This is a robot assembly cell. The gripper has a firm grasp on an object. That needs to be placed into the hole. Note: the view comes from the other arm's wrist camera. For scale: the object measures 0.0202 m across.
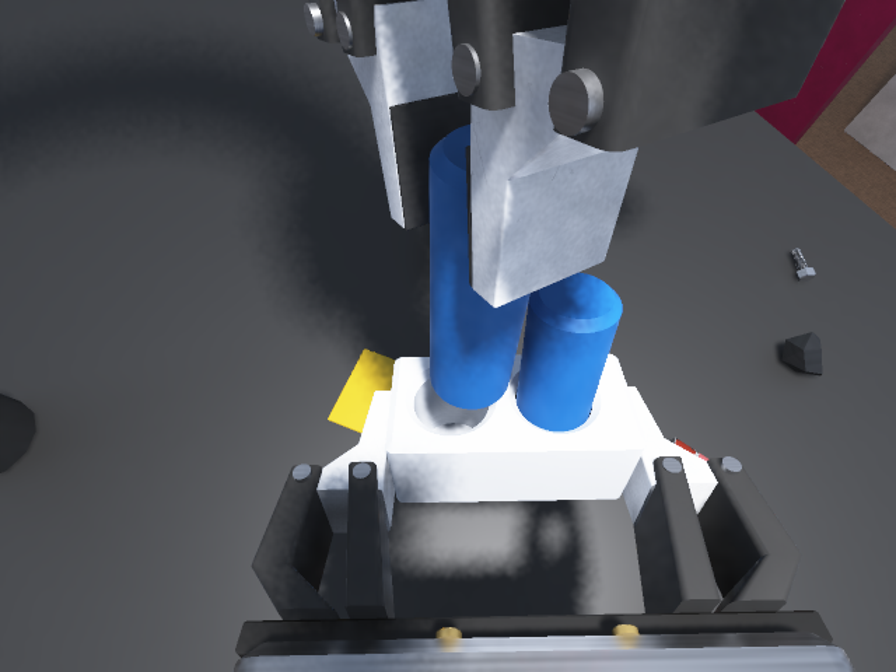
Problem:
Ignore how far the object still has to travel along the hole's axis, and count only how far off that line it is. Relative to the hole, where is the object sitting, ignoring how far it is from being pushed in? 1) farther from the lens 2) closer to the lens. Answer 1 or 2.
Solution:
2

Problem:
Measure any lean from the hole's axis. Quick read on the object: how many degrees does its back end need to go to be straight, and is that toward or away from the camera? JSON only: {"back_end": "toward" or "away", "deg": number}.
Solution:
{"back_end": "away", "deg": 6}

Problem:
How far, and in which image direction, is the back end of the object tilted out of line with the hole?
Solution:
3° to the right

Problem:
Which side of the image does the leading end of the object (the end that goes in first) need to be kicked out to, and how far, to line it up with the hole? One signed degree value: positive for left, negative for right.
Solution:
-3°

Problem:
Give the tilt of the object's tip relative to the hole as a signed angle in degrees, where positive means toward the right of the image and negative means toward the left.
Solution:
-3°

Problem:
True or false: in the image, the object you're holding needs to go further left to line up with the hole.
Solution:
True
